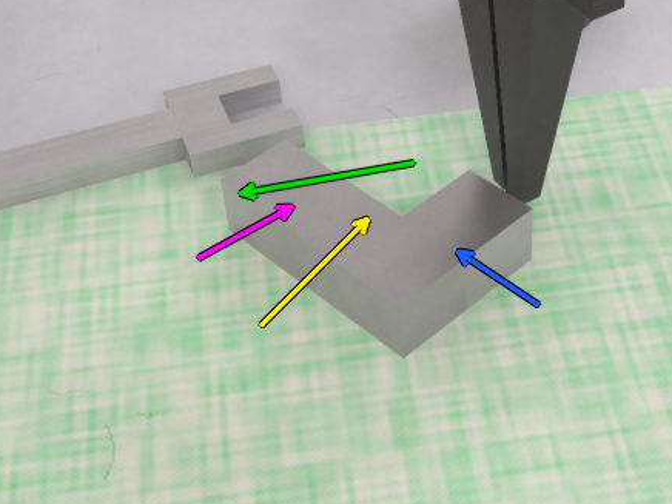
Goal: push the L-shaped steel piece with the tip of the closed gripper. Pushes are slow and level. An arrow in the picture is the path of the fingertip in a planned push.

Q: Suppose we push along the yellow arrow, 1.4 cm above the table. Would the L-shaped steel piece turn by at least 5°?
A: Yes
